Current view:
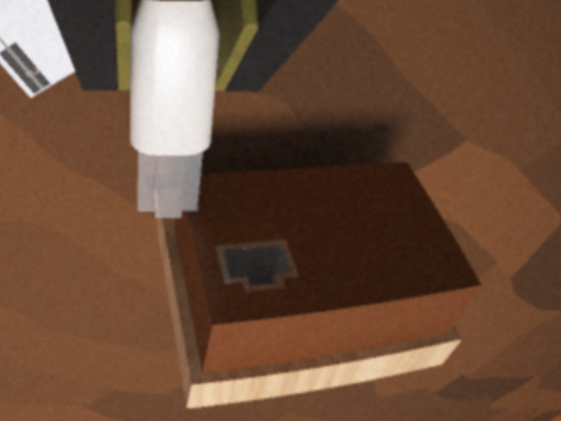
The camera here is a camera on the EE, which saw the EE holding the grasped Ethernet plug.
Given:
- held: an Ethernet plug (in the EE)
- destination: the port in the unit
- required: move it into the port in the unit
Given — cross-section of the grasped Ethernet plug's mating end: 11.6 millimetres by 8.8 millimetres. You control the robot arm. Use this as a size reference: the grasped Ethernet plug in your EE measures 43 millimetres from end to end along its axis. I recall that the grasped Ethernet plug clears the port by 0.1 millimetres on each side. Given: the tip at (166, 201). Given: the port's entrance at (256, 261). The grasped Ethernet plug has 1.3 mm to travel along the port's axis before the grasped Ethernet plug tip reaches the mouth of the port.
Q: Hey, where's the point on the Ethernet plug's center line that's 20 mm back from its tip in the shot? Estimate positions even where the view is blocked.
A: (170, 114)
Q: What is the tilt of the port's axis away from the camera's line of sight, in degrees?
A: 41
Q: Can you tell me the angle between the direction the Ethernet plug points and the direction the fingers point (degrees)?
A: 45
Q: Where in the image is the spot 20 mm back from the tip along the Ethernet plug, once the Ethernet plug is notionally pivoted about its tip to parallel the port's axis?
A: (170, 119)
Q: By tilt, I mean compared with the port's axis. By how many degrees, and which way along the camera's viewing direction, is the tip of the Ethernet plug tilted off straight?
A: 5° toward the camera
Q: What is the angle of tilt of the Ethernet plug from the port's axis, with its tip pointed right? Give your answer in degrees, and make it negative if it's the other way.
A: 1
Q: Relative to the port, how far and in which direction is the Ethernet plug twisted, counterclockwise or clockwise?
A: It's twisted 5° clockwise.
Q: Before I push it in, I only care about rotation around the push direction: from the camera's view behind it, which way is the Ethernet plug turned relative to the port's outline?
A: Clockwise
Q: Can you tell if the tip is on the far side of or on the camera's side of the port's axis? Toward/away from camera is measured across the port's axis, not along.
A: Far side
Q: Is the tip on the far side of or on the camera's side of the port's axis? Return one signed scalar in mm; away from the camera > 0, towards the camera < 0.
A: 11.2
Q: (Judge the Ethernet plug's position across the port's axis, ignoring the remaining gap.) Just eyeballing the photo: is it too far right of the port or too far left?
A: It's too far left.
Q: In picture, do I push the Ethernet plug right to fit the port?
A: Yes
